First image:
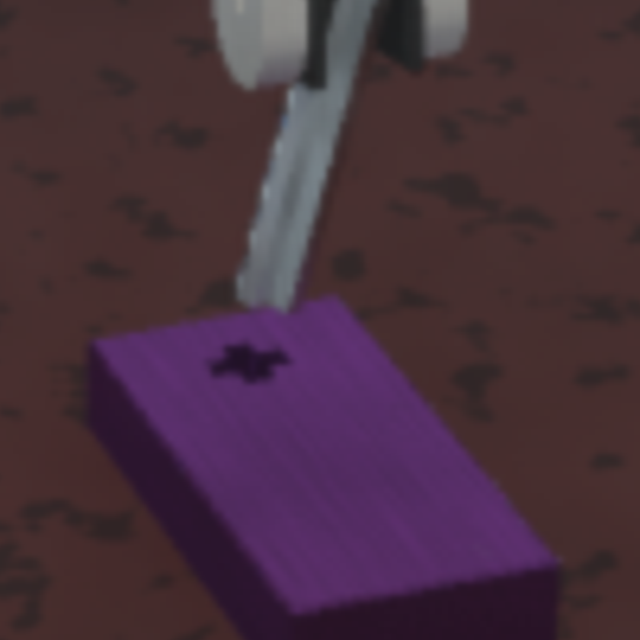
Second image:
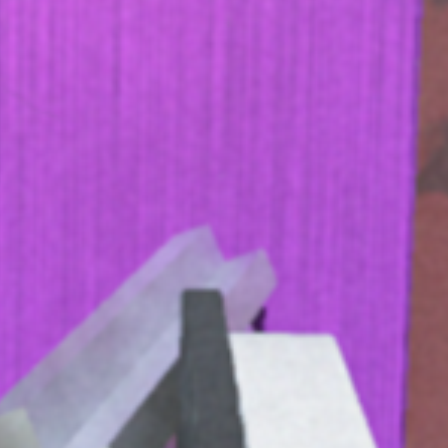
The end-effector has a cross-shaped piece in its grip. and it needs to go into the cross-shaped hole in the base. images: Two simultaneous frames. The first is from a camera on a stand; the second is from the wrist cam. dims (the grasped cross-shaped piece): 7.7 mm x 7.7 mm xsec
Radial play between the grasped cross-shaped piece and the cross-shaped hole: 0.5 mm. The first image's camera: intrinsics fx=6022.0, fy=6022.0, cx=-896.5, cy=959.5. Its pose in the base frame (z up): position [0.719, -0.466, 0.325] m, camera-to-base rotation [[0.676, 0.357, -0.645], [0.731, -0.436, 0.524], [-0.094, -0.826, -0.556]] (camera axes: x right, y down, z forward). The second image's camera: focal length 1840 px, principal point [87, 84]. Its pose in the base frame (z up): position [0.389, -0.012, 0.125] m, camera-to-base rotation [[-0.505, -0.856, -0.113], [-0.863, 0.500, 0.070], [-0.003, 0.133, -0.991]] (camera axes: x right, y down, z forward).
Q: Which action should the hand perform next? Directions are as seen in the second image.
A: Swing the cross-shaped piece's back end 14° to the right, pivoting on its tip. Turn it 24° clockwise, as seen from its back end. Shift the cross-shaped piece 5.9 mm toward the bottom of the picture. Then guide it straight in.
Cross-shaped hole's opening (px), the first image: [248, 362]
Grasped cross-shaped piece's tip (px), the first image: [269, 296]
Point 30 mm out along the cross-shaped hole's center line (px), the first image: [251, 114]
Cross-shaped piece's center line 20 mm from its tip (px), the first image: [316, 127]
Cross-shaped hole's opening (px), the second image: [202, 330]
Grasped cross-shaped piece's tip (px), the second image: [214, 286]
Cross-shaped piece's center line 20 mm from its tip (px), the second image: [146, 367]
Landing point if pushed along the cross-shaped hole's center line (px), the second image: [204, 247]
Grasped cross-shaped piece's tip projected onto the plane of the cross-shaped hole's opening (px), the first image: [267, 387]

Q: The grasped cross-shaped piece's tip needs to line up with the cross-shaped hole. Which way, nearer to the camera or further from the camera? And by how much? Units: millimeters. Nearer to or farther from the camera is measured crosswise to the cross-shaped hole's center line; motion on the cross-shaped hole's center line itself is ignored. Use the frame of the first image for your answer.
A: 5.5 mm further
